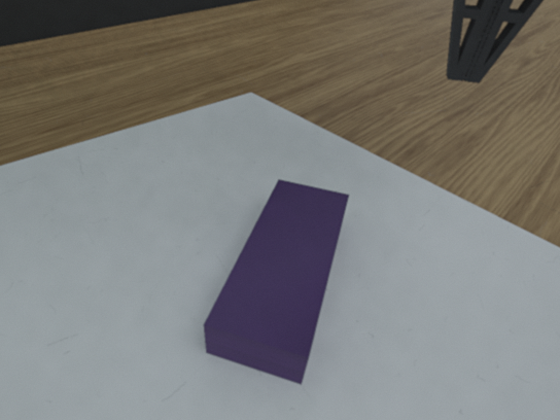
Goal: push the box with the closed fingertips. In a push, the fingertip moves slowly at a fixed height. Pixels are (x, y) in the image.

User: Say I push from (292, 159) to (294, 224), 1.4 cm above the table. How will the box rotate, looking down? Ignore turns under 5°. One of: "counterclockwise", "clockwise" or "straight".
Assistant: straight
